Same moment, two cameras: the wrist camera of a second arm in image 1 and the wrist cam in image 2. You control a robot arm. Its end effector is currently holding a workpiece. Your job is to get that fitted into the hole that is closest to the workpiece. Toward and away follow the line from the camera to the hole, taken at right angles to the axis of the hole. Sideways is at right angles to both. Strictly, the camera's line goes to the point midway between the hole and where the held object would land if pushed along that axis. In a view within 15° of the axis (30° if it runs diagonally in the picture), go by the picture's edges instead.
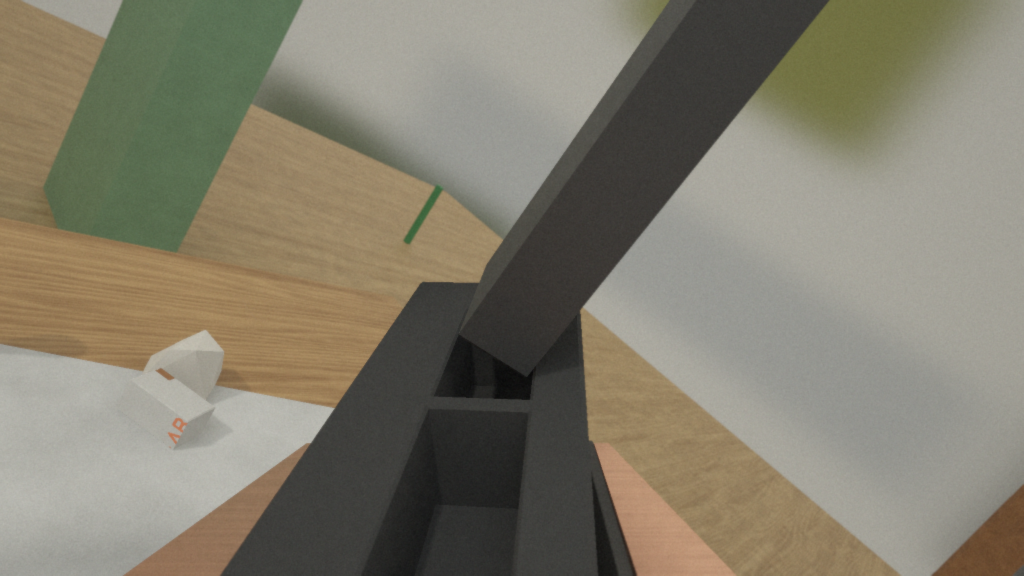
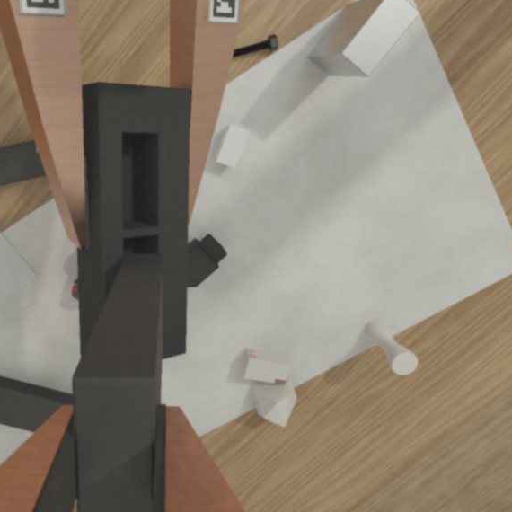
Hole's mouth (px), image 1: (494, 346)
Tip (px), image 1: (501, 315)
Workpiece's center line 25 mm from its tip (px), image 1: (567, 226)
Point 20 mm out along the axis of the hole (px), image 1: (491, 258)
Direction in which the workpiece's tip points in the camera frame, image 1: [-0.55, 0.75, 0.37]
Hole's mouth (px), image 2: (141, 281)
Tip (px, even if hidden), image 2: (145, 296)
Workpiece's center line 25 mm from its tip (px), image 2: (142, 312)
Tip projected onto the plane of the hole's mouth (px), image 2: (139, 293)
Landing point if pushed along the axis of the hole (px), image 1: (502, 336)

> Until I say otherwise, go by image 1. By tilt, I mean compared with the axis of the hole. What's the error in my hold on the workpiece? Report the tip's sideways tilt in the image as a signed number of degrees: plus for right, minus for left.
-34°

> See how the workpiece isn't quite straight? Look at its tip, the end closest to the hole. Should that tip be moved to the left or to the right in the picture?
Right

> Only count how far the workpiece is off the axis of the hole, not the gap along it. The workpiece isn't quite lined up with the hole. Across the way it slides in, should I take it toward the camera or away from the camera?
toward

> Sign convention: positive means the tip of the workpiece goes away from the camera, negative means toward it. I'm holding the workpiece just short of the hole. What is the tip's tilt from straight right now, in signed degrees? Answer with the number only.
7

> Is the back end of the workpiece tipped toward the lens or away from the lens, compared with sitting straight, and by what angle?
Toward the lens, 7°

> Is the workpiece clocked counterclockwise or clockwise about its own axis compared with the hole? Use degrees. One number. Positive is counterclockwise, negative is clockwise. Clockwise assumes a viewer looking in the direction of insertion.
0

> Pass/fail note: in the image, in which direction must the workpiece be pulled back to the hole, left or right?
Left

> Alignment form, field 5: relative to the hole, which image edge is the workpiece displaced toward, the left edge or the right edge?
Right edge

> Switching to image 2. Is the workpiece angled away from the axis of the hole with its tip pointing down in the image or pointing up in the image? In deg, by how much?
14 deg up

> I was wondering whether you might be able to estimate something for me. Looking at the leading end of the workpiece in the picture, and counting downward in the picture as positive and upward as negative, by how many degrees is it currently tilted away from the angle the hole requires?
-14°

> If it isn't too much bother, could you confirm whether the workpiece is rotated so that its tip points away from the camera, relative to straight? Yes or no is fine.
Yes

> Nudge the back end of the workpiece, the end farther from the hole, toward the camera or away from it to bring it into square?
Away from it
